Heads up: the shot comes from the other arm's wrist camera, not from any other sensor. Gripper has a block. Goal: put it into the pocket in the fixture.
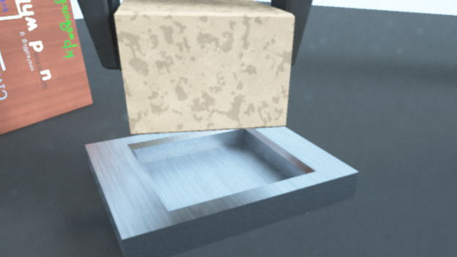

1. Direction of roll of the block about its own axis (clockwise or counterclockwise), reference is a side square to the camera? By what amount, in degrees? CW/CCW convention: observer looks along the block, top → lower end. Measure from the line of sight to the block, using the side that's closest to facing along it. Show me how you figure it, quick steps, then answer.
Across its lower end, its midline runs from [135, 109] to [264, 104]
Square to the camera, that would run from [136, 107] to [265, 106]
So it's rolled about 6° counterclockwise
Answer: 6° counterclockwise
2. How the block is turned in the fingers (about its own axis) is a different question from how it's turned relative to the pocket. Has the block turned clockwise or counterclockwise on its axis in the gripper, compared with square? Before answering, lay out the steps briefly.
Across its lower end, its midline runs from [135, 109] to [264, 104]
Square in the fingers, that would run from [135, 108] to [265, 106]
So it's rolled about 4° counterclockwise
Answer: counterclockwise
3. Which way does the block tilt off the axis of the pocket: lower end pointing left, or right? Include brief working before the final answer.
Lower end at [202, 107]
30 mm back along its center line: [199, 13]
If it were straight, that would be at [196, 13]
The difference has a component of 2.7 px right
At about 3.24 px/mm, that's 2.7 / 3.24 = 0.8 mm
Its top leans asin(0.8 / 30) = 2° that way, so its lower end points left
Answer: left
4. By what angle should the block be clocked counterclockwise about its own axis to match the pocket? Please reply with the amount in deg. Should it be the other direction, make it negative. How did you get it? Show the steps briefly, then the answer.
Across its lower end, its midline runs from [135, 109] to [264, 104]
Matched to the pocket, that would run from [137, 115] to [258, 99]
So it's rolled about 15° clockwise
Answer: 15
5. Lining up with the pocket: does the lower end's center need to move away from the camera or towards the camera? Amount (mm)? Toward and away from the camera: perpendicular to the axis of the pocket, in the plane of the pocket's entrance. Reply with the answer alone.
7.6 mm away
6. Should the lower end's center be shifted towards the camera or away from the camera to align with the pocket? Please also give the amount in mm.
7.6 mm away
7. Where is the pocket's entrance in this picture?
[215, 157]
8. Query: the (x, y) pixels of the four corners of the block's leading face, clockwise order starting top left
[136, 91], [249, 87], [282, 126], [133, 135]
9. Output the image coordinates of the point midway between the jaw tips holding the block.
[201, 63]
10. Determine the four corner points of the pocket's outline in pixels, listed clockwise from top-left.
[132, 145], [244, 124], [308, 170], [172, 206]
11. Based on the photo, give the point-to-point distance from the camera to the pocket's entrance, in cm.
15.4 cm
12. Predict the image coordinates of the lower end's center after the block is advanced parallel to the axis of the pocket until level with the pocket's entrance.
[205, 166]
